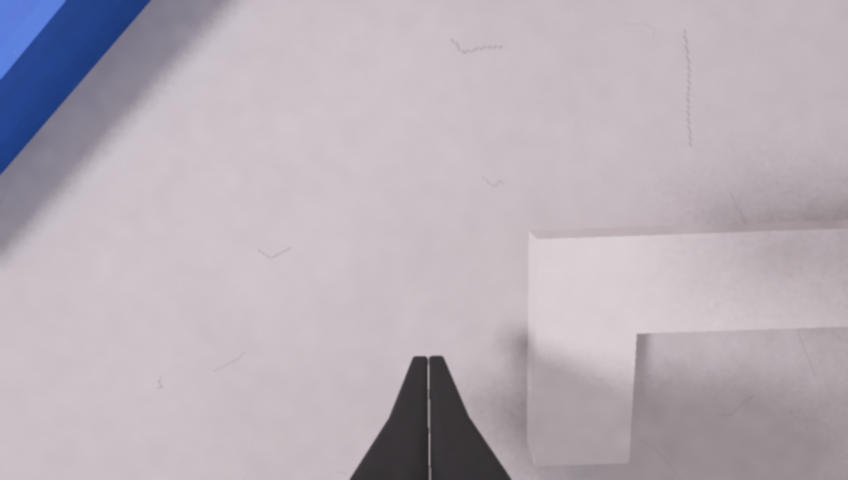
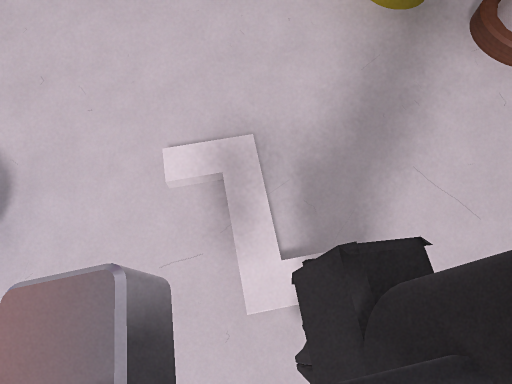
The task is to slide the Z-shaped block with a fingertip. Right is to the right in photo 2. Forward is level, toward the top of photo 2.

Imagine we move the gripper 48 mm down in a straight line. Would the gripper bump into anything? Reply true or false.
true
